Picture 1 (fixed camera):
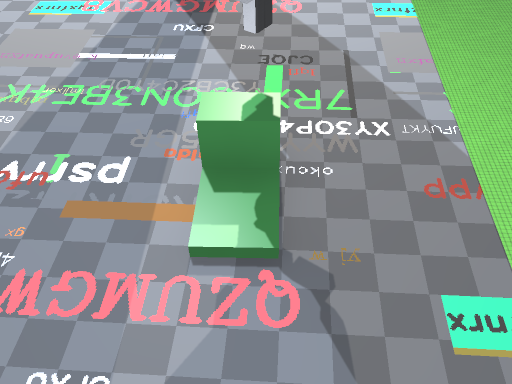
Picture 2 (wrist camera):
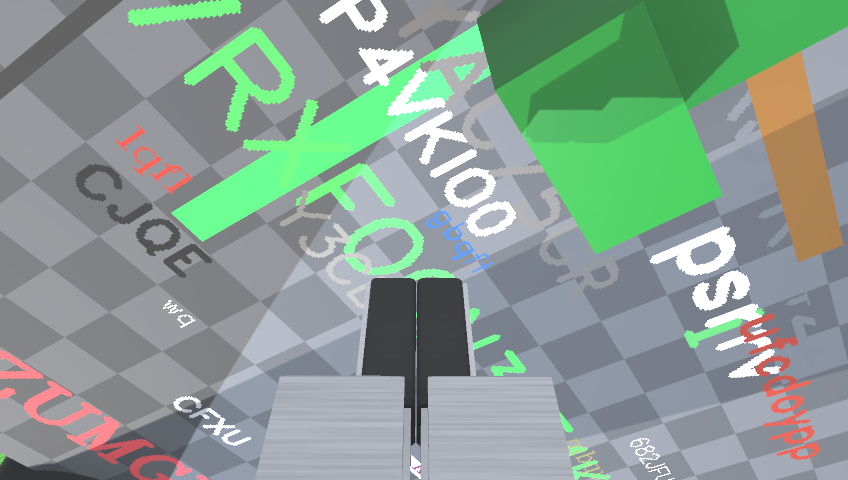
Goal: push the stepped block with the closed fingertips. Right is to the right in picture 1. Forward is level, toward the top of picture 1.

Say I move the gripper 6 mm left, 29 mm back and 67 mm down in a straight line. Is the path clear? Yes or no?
No
